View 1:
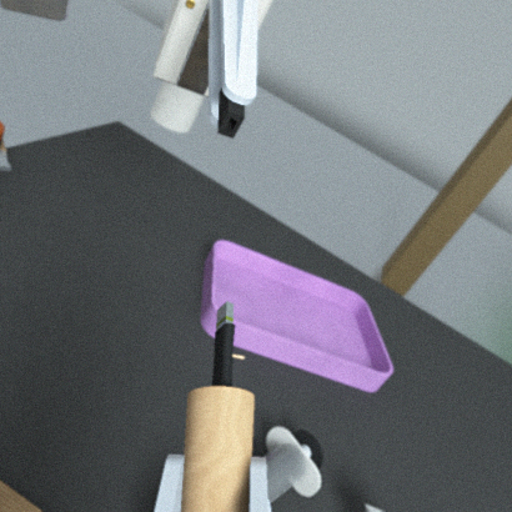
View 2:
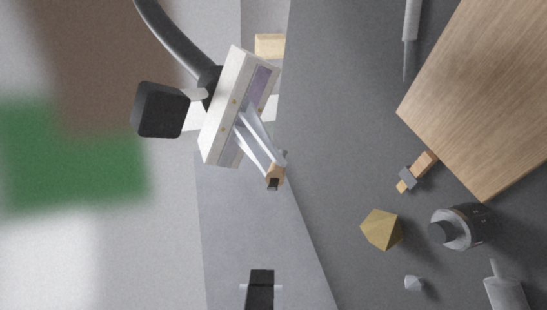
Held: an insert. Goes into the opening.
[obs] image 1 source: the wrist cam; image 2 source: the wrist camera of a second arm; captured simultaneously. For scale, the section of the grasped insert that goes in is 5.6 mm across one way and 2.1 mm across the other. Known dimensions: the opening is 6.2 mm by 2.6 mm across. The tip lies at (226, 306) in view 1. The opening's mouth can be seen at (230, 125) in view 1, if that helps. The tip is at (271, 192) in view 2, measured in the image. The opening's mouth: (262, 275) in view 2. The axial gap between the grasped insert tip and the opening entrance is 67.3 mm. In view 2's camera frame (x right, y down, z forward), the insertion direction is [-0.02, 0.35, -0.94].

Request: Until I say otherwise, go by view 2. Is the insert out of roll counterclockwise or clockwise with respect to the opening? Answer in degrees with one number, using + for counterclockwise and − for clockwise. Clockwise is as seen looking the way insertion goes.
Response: -2
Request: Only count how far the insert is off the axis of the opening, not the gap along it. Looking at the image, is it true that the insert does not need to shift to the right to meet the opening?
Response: Yes
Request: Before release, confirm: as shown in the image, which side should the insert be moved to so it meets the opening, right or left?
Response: Left
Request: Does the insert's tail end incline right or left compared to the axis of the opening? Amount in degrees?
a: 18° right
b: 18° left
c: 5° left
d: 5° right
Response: d
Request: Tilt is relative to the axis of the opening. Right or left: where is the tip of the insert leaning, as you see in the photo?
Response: left
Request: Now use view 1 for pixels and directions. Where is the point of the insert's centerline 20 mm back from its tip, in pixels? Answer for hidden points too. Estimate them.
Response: (221, 393)
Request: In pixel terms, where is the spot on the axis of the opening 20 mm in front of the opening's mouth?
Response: (230, 166)
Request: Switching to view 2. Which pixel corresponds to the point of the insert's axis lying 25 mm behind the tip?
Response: (275, 176)
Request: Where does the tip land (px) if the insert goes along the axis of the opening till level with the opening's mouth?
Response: (266, 275)
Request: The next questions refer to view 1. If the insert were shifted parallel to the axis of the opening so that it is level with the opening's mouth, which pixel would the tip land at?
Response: (229, 129)
